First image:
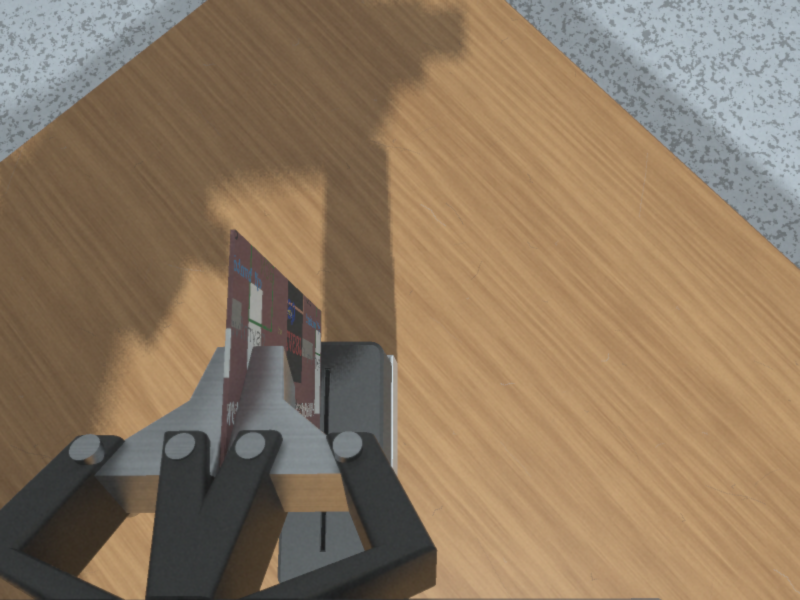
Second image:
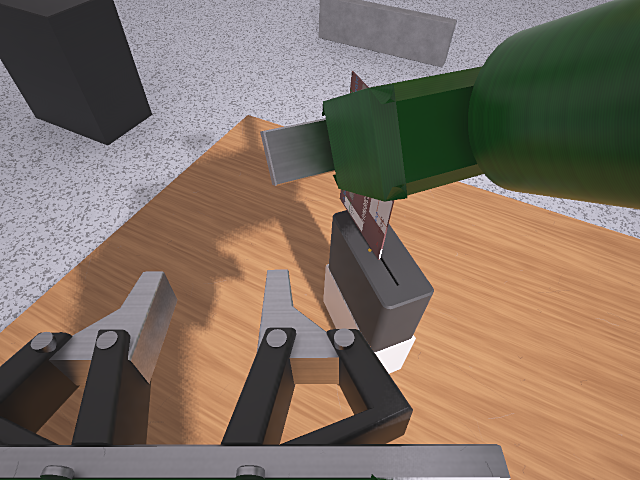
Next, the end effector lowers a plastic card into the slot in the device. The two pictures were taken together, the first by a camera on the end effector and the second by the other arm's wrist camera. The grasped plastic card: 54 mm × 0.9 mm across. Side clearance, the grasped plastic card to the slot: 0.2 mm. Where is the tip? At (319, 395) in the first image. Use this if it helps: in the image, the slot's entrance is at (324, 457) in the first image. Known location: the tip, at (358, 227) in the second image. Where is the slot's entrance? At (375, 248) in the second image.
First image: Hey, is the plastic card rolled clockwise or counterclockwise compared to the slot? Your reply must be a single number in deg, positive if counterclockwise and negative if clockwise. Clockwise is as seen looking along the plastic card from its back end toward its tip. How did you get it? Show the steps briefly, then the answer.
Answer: Across its tip, its midline runs from (317, 480) to (320, 315)
Matched to the slot, that would run from (316, 480) to (321, 315)
So it's rolled about 1° counterclockwise
Answer: +1
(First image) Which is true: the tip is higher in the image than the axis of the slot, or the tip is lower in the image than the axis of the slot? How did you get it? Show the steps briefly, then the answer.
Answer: Tip at (319, 395), slot at (324, 457)
Gap along the axis ≈ 0.2 mm
Pushed straight in, it lands at (319, 395)
Its miss has a component of 61.2 px up in the image
Scale that way ≈ 3.28 px/mm
Offset = 61.2 / 3.28 = 18.7 mm
Answer: higher
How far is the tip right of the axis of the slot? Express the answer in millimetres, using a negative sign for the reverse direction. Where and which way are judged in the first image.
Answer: -2.3
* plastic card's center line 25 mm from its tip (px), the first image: (302, 394)
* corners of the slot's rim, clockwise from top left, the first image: (325, 372), (329, 372), (324, 547), (320, 547)
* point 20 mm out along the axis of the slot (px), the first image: (312, 463)
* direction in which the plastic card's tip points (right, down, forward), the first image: [0.03, 0.19, 0.98]
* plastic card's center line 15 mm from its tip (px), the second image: (361, 210)
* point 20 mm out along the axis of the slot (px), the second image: (380, 225)
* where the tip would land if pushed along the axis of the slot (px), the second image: (358, 227)
